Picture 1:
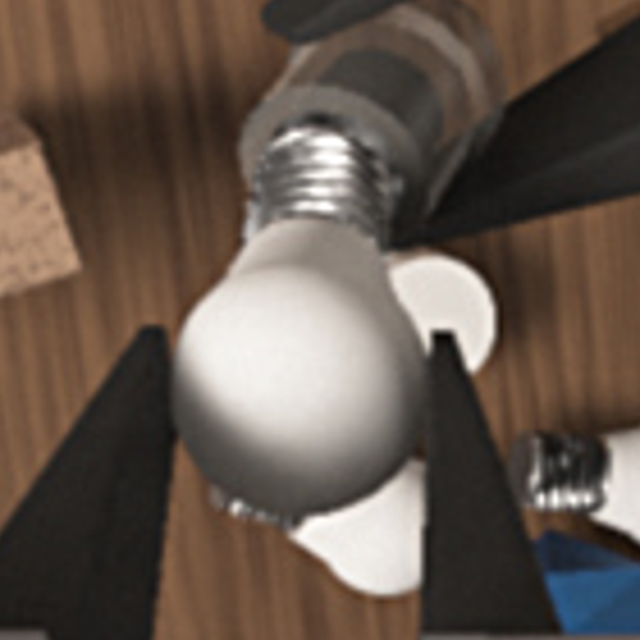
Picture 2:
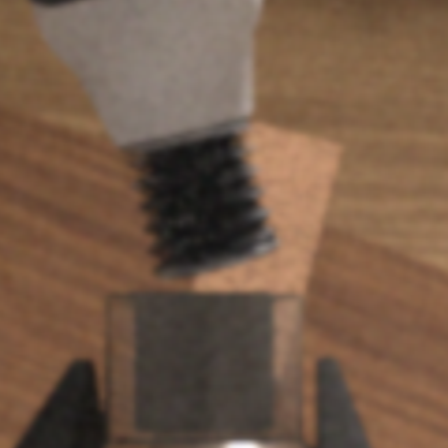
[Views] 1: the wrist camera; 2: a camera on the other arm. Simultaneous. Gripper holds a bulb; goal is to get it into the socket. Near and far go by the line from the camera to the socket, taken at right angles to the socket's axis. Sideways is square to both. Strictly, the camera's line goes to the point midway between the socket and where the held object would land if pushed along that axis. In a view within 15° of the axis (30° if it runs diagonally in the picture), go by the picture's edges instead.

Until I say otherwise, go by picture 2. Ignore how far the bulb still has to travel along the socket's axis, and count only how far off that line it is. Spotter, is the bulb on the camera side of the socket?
Yes

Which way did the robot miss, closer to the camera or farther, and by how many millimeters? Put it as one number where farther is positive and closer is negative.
-0.9 mm

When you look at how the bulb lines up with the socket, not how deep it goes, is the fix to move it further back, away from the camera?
Yes

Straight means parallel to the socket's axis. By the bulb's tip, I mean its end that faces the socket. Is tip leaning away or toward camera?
away

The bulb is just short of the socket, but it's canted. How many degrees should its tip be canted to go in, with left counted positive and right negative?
+14°

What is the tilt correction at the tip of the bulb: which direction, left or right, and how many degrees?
Left, 14°

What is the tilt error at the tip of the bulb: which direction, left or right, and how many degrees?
Right, 14°

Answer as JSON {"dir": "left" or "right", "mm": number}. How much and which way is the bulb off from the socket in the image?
{"dir": "right", "mm": 1.4}
